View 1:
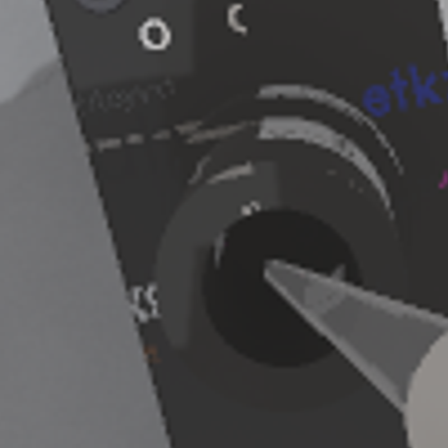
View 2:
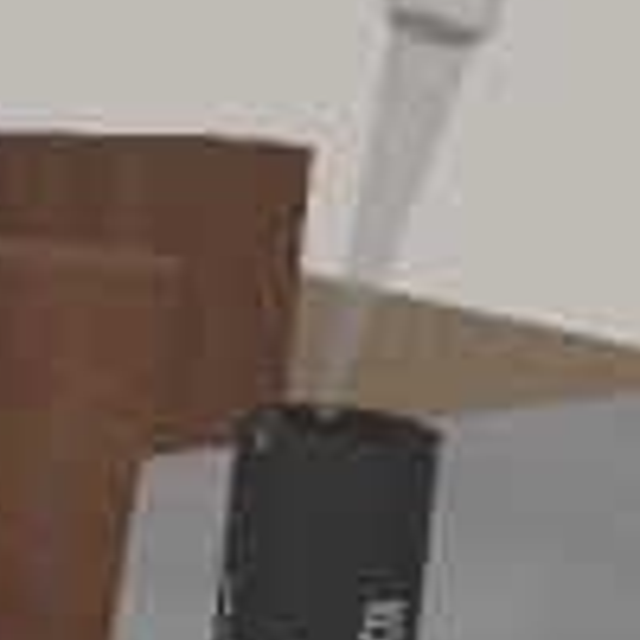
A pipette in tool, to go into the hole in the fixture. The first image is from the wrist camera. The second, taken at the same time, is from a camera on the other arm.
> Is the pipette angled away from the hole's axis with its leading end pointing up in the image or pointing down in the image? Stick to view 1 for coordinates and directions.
Up
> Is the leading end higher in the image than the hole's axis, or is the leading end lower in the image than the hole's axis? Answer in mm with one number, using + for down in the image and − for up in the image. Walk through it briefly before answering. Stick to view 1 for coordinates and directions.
Leading end at [274, 271], hole at [282, 289]
Gap along the axis ≈ 0.4 mm
Pushed straight in, it lands at [274, 270]
Its miss has a component of 19.1 px up in the image
Scale that way ≈ 13.61 px/mm
Offset = 19.1 / 13.61 = 1.4 mm
Answer: -1.4
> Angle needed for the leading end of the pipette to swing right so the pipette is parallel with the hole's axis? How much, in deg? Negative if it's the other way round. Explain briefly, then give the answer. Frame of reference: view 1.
Leading end at [274, 271]
20 mm back along its center line: [374, 333]
If it were straight, that would be at [268, 316]
The difference has a component of 104.6 px right
At about 15.48 px/mm, that's 104.6 / 15.48 = 6.8 mm
Its rear end leans asin(6.8 / 20) = 20° that way, so its leading end points left
Answer: 20
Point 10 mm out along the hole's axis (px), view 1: [280, 311]
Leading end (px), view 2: [323, 418]
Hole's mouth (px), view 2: [339, 424]
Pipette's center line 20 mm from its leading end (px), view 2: [382, 210]
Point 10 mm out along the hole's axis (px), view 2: [351, 315]
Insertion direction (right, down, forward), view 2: [-0.11, 0.99, 0.02]
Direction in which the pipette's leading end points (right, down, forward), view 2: [-0.28, 0.92, -0.27]
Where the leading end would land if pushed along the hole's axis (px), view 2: [322, 422]
